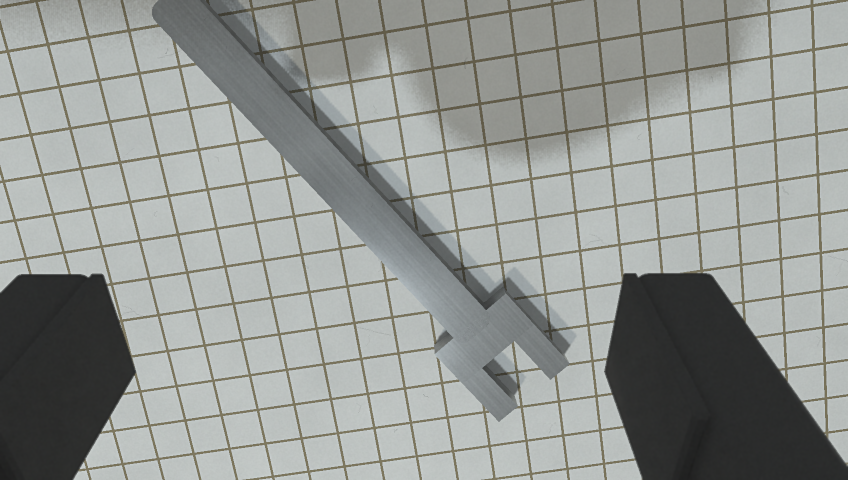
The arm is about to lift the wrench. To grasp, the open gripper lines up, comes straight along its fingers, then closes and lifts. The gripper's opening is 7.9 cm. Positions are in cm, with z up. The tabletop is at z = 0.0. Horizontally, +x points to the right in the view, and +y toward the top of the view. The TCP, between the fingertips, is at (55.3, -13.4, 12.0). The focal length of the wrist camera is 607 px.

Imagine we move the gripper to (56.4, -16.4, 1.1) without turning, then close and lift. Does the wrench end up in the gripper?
No.
